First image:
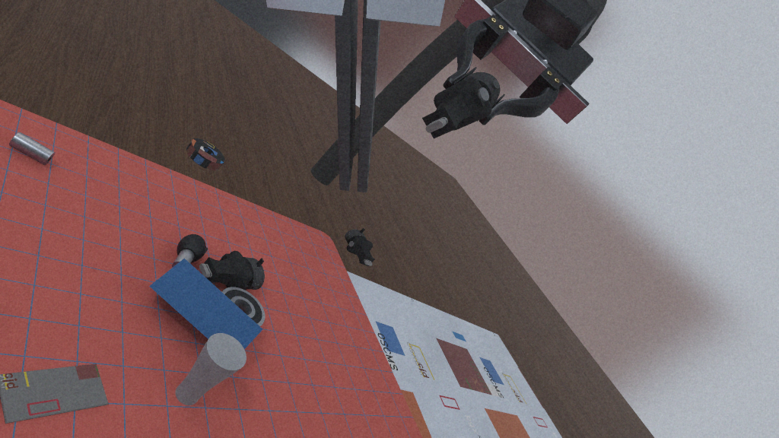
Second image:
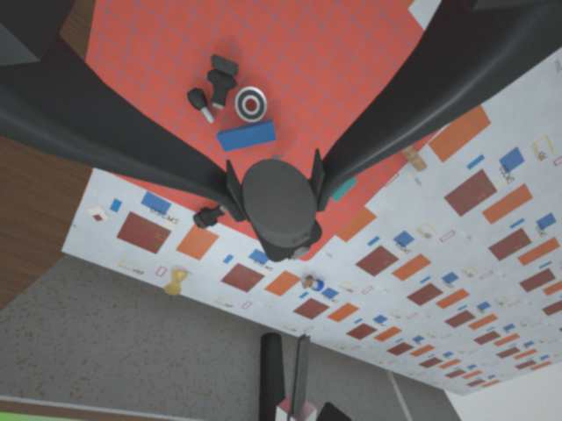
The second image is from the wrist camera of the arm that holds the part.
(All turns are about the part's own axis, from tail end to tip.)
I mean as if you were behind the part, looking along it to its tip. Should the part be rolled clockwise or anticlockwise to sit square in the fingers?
clockwise
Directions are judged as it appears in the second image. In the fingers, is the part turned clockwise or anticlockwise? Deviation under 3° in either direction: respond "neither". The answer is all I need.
anticlockwise
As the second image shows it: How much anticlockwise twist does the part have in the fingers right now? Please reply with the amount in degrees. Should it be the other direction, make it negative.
21
